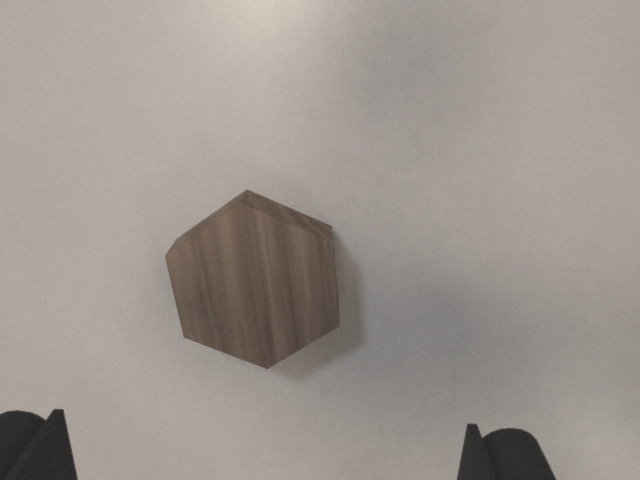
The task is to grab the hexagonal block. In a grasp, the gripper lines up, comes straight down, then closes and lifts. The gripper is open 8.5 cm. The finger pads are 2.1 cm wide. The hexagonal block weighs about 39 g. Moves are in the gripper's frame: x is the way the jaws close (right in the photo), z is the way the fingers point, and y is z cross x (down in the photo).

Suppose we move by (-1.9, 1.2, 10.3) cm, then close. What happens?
It's held firmly, and lifts cleanly.

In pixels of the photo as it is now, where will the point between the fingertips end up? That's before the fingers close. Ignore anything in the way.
(247, 279)

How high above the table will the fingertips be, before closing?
1.1 cm
